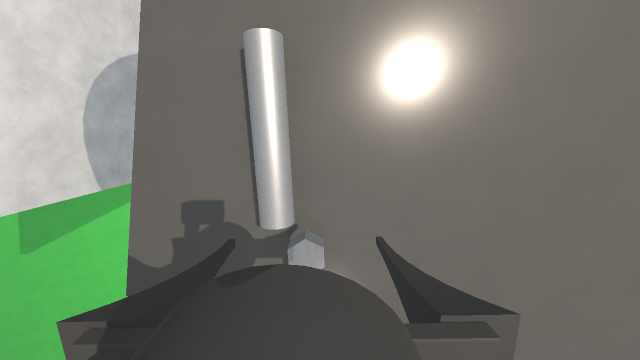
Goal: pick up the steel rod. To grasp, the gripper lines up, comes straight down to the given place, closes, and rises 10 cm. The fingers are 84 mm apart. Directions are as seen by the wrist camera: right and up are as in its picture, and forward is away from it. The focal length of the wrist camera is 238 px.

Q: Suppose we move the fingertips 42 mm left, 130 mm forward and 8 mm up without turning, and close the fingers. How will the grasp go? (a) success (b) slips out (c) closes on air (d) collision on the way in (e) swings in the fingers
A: e
